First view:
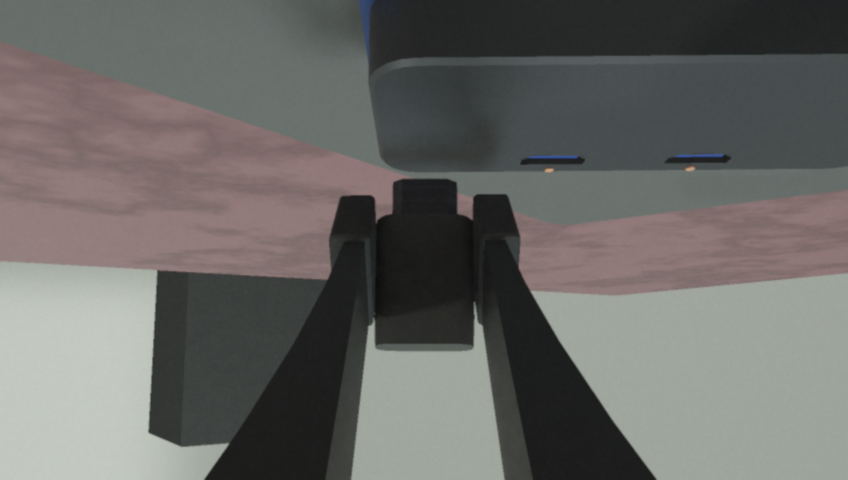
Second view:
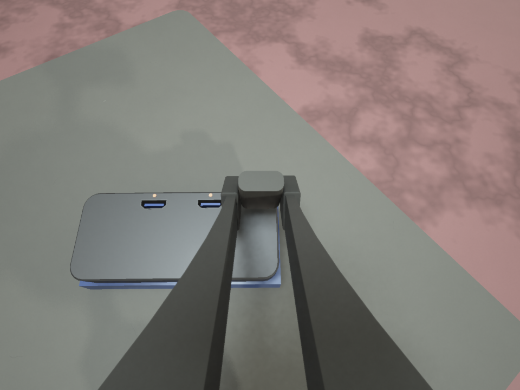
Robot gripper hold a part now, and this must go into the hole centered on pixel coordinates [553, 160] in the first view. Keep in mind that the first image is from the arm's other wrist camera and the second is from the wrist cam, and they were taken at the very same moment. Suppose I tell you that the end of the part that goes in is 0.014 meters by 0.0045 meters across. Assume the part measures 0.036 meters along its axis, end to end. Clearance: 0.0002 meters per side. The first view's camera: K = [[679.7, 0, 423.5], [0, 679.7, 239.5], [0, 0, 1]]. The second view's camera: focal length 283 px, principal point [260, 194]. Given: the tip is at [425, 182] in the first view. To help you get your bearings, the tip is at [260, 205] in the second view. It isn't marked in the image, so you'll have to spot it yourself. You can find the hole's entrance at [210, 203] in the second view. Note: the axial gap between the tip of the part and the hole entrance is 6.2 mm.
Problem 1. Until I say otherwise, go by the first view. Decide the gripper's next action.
Swing the part's tail end 2° away from the viewer, pivoting on its tip. Move the part 28 mm to the right and 6 mm away from the viewer. Then push it straight in.
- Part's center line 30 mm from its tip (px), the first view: [424, 317]
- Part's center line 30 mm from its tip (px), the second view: [260, 185]
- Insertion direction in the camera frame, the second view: [0.00, 0.36, 0.93]
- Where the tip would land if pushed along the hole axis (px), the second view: [260, 208]
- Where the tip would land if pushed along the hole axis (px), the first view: [424, 155]
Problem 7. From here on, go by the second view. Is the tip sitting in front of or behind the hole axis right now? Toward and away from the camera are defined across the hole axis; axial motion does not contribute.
In front
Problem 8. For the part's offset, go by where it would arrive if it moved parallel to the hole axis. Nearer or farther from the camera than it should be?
nearer
